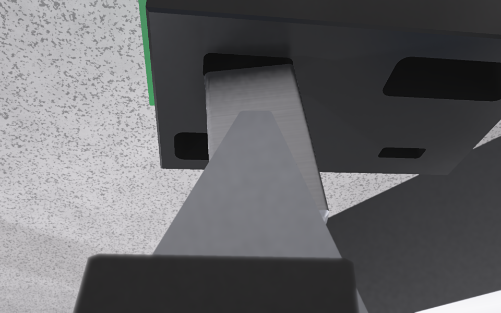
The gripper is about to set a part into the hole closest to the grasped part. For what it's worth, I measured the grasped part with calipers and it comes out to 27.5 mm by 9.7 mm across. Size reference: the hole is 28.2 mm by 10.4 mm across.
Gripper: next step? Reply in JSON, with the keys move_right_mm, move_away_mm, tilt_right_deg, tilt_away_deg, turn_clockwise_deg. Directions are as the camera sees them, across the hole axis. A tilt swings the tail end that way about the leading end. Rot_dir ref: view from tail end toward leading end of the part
{"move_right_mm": -0.3, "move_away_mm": -0.1, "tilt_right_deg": -2, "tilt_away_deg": -1, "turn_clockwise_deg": 10}
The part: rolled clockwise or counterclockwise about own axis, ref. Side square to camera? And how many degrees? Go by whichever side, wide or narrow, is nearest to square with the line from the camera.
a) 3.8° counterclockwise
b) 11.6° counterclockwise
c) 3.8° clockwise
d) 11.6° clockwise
c
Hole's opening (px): (247, 68)
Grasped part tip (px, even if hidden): (249, 76)
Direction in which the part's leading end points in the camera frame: [-0.10, -0.82, 0.57]
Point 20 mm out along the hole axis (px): (251, 115)
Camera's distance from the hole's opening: 12.8 cm
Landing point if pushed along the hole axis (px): (248, 68)
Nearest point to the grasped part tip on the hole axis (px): (248, 76)
